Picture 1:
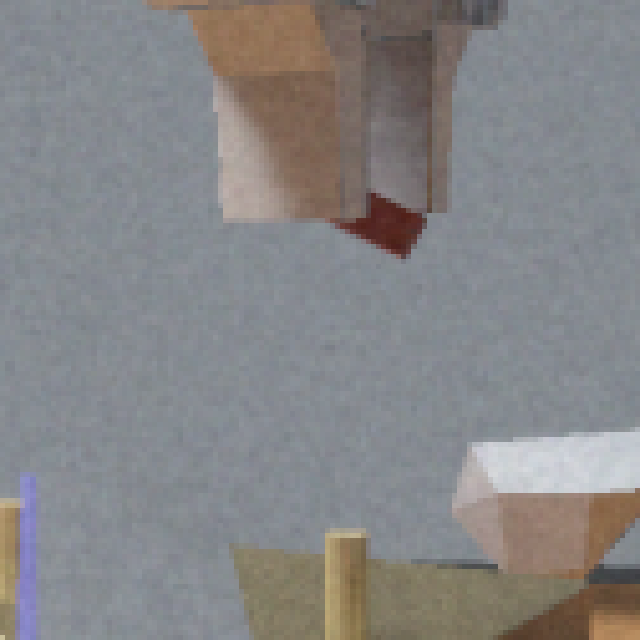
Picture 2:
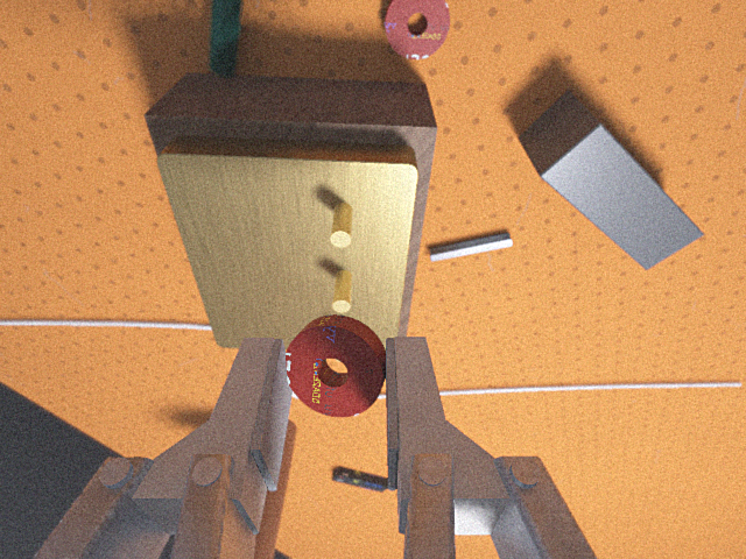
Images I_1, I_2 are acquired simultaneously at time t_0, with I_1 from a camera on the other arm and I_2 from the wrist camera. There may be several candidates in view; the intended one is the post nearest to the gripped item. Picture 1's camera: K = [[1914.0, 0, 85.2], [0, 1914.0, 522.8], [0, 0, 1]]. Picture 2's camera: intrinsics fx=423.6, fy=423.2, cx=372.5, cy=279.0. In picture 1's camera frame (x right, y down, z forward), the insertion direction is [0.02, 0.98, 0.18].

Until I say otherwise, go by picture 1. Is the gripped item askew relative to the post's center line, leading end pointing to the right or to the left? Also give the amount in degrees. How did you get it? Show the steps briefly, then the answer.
Leading end at (334,225)
10 mm back along its center line: (366,162)
If it were straight, that would be at (334,154)
The difference has a component of 32.6 px to the right
At about 7.07 px/mm, that's 32.6 / 7.07 = 4.6 mm
Its tail end leans asin(4.6 / 10) = 27° that way, so its leading end points to the left
So: left, 27°
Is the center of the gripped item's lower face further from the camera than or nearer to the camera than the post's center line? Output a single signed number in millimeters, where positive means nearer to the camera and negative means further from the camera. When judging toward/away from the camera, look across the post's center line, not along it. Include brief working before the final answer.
Picture 1: leading end at (334,225), post at (347,534)
Picture 2: leading end at (340,359), post at (340,239)
Let g be the gap along the axis, d the offset away from picture 1's camera, and s the offset to the right in picture 1
s ≈ -2.0 mm
In picture 1 it looks 44.3 mm out along the axis: 0.98 g + 0.18 d = 44.3
In picture 2 it looks 2.8 mm across the axis (right is positive): -0.85 d - 0.52 s = 2.8
Solving: g = 45.6 mm, d = -2.1 mm
So: 2.1
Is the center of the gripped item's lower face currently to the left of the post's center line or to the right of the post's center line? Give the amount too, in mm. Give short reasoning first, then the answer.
Leading end at (334,225), post at (347,534)
Gap along the axis ≈ 45.4 mm
Pushed straight on, it lands at (333,536)
Its miss has a component of 13.4 px to the left
Scale that way ≈ 6.8 px/mm
Offset = 13.4 / 6.8 = 2.0 mm
So: left, 2.0 mm
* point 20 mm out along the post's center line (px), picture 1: (347,400)
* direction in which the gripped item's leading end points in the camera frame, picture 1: [-0.44, 0.88, 0.19]
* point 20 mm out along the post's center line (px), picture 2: (336,282)
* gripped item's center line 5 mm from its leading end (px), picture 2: (334,369)
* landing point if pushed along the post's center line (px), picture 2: (349,241)
